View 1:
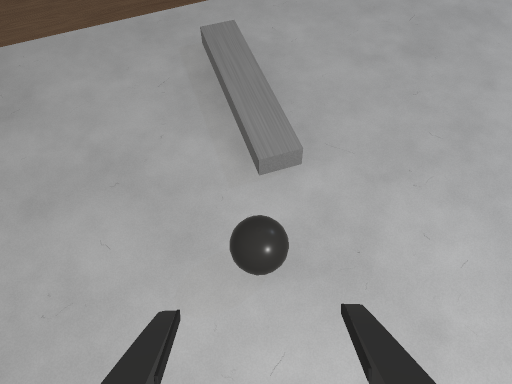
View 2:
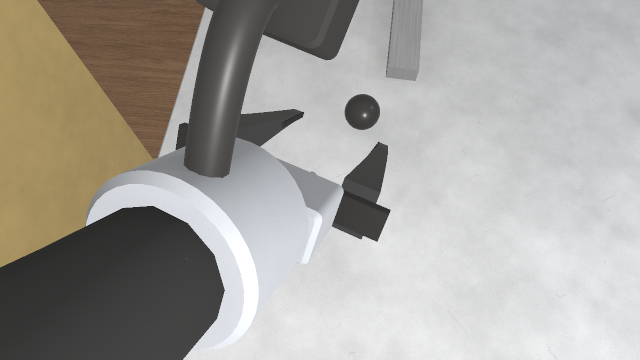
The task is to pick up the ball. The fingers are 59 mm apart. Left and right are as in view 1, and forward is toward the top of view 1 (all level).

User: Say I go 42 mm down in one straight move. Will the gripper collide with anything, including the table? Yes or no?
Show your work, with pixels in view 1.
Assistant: Path of the gripper's tip: [260, 311] to [261, 346]
Height above the table: 60 mm to 17 mm
Nothing is in the way.
Answer: No
